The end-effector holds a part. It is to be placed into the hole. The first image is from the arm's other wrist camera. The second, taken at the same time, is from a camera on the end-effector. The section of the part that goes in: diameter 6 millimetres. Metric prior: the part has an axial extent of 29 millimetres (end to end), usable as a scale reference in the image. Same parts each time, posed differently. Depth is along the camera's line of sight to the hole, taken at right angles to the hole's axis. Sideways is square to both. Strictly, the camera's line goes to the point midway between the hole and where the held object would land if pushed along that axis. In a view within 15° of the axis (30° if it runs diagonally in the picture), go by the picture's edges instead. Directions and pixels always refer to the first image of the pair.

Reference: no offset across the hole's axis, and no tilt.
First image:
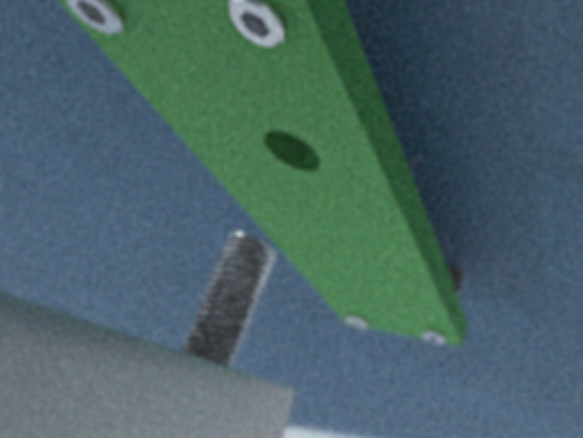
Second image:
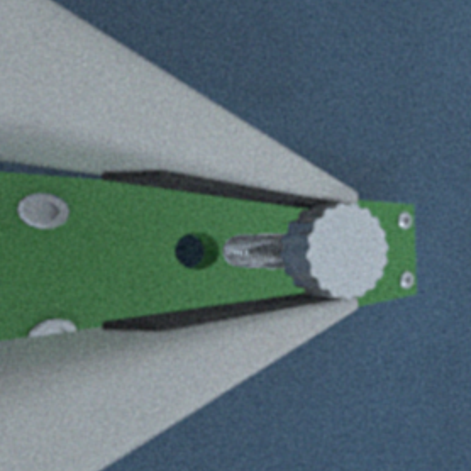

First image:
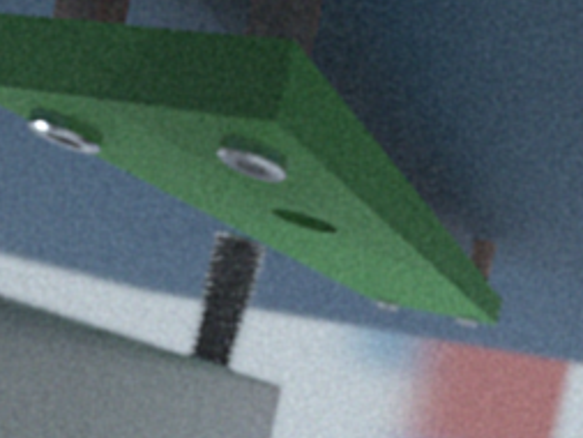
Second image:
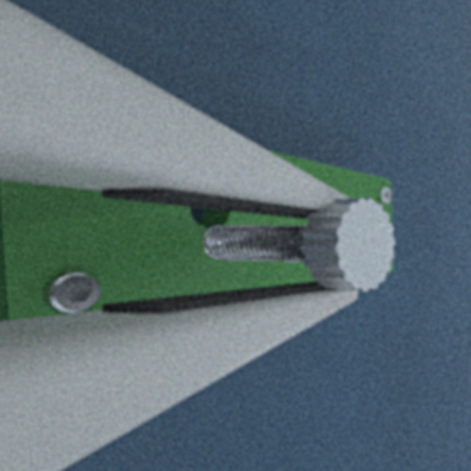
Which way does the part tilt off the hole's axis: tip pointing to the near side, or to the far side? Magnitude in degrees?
Far side, 2°
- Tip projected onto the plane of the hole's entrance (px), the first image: [249, 206]

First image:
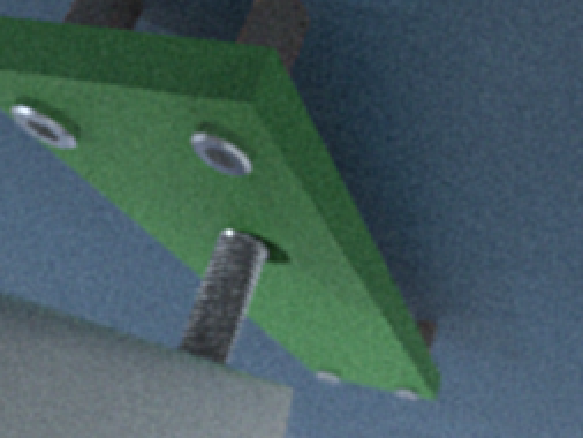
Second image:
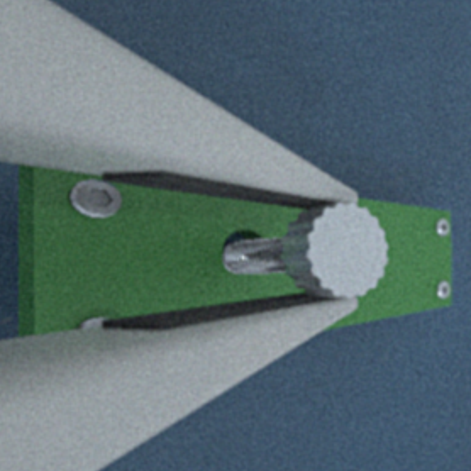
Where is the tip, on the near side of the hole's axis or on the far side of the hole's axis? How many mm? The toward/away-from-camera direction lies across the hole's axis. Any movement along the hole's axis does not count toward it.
0.0 mm
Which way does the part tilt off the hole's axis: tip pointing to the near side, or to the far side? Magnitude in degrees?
Far side, 1°
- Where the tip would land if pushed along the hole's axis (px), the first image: [244, 241]
